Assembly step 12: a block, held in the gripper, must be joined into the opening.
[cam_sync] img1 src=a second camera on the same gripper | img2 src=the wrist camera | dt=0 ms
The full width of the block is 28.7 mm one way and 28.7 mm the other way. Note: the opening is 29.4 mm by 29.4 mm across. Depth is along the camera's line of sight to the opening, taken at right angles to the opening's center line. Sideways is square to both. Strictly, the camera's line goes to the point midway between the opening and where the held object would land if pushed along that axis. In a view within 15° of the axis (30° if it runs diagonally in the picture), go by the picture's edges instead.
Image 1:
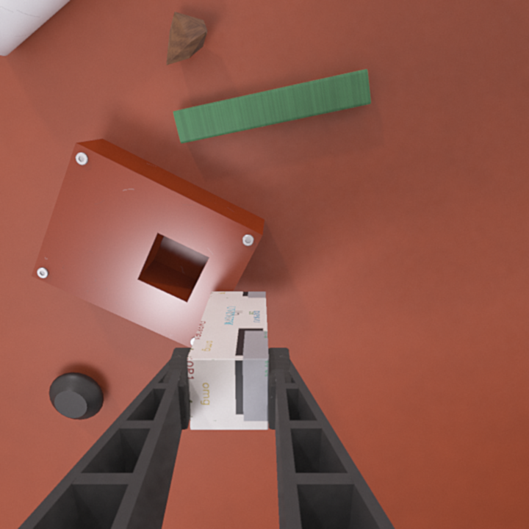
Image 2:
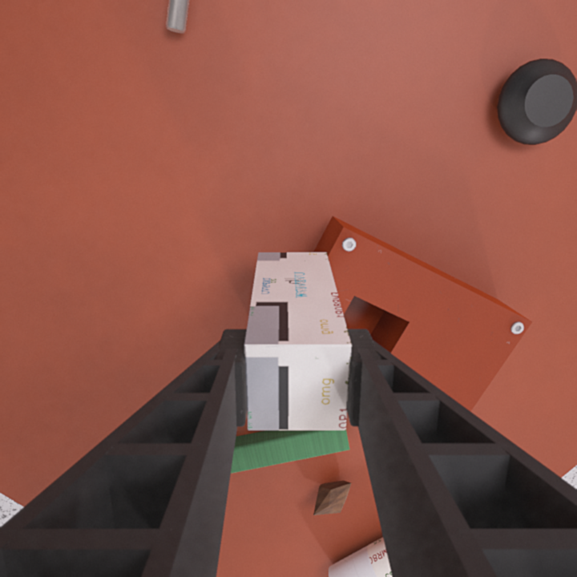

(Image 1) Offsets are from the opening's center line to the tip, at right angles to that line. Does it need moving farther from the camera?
No.
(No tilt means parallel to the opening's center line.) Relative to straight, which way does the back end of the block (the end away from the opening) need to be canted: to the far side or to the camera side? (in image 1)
Far side
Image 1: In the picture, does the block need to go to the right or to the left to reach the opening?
It needs to go to the left.
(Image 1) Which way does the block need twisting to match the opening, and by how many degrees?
Clockwise, 27°
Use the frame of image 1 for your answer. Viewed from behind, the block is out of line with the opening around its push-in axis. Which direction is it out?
Counterclockwise
